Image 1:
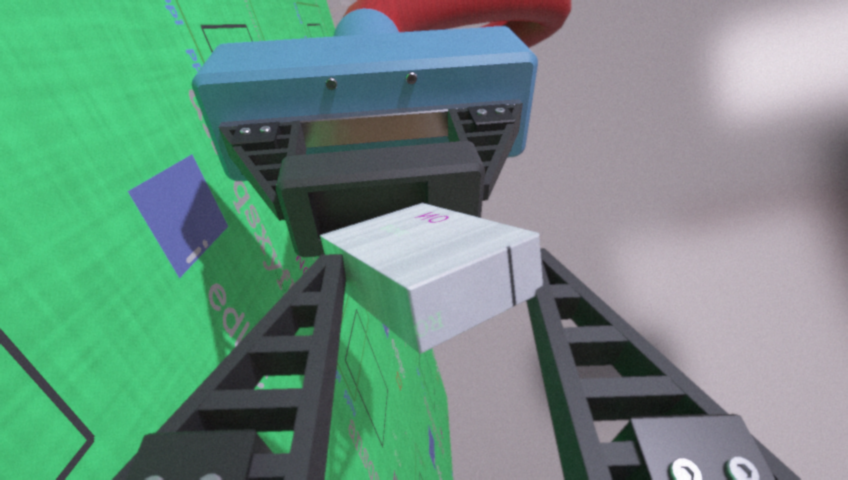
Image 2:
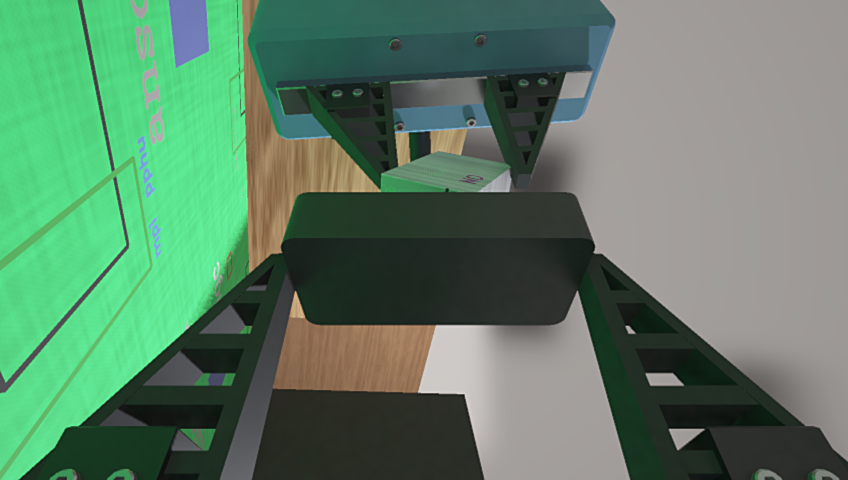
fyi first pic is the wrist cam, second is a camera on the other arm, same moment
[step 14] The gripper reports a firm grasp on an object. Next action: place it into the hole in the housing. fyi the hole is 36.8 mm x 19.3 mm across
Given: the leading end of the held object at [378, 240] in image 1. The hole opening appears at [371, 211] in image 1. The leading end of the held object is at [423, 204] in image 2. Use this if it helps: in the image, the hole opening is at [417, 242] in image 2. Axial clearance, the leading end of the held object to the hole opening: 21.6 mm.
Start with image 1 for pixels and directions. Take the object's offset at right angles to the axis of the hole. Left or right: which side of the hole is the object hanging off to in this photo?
right
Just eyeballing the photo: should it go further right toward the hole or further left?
It should go further left.
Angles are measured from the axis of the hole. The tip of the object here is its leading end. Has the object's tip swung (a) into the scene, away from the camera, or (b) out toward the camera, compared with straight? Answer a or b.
a
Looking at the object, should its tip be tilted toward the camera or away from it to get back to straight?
toward
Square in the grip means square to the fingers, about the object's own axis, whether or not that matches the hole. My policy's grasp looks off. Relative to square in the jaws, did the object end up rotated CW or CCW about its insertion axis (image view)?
CCW
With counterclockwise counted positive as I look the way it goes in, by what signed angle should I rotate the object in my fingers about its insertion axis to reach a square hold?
-8.9°
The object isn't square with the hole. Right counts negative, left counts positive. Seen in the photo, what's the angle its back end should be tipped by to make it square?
24.4°
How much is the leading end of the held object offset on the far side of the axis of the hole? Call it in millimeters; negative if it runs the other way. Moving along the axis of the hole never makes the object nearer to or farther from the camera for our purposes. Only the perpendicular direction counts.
-6
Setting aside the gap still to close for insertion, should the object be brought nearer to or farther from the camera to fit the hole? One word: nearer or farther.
farther
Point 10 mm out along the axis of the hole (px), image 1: [373, 231]
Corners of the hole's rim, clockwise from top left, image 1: [307, 192], [428, 181], [429, 229], [318, 240]
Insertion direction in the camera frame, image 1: [-0.13, -0.65, 0.75]
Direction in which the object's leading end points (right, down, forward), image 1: [-0.52, -0.20, 0.83]
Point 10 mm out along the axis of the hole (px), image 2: [417, 216]
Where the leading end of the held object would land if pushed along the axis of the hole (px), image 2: [423, 258]
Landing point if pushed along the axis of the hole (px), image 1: [374, 195]
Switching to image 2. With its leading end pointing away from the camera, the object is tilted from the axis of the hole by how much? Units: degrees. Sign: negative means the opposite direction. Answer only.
-24.4
